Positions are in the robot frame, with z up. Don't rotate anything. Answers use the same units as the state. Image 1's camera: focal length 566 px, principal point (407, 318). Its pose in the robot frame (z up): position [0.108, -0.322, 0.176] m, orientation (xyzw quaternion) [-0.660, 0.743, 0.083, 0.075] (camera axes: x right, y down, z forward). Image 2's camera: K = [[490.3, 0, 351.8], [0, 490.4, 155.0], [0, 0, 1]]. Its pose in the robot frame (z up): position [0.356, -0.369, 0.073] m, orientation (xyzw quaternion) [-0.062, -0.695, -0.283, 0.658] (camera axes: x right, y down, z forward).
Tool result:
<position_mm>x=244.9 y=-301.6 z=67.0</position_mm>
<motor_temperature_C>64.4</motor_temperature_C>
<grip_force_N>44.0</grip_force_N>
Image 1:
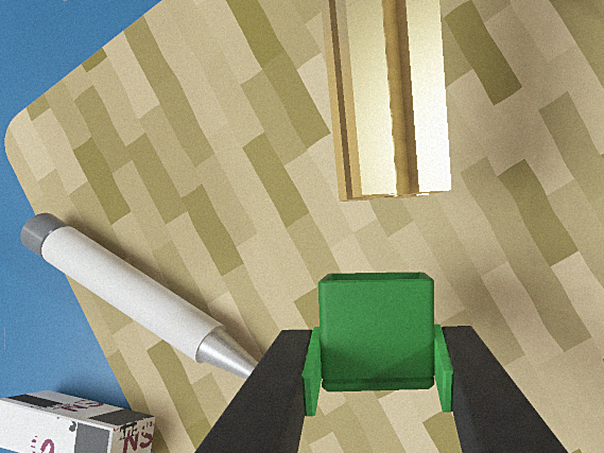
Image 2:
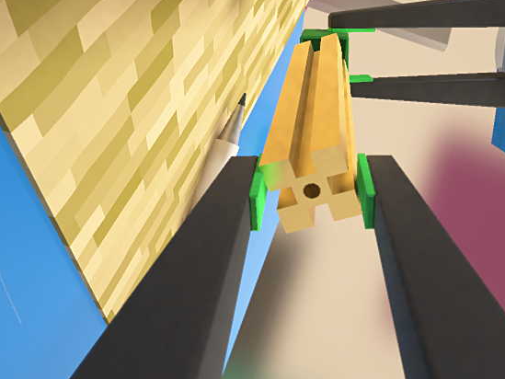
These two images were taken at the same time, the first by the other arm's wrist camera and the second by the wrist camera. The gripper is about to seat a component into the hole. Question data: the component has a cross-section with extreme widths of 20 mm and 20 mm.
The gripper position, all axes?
x=244.9 y=-301.6 z=67.0
